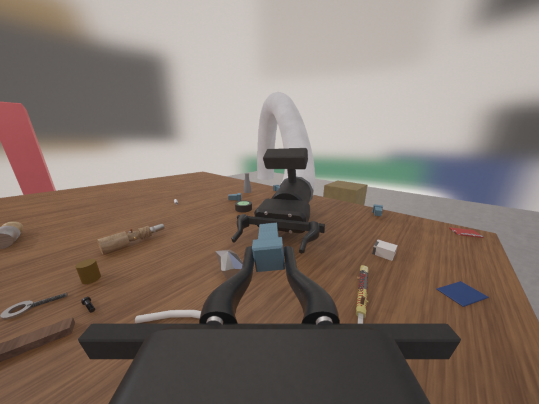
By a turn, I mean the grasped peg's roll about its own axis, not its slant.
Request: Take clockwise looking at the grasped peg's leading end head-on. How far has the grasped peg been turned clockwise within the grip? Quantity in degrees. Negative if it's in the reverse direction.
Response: 6.6
